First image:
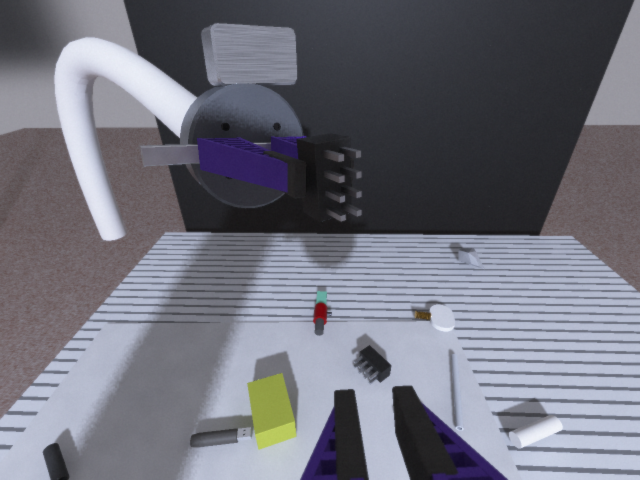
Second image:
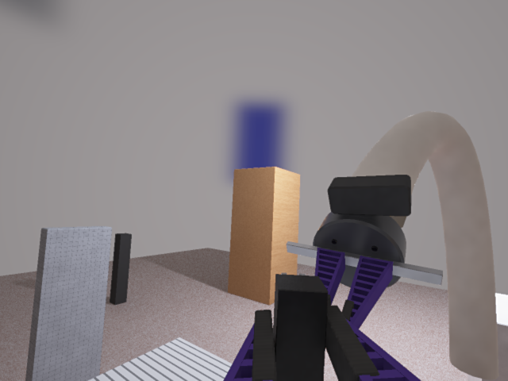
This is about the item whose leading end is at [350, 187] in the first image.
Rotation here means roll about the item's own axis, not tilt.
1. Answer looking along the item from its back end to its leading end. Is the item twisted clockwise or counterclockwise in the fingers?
clockwise

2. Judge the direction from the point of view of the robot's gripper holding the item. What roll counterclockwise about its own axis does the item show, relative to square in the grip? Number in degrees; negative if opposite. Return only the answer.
-7
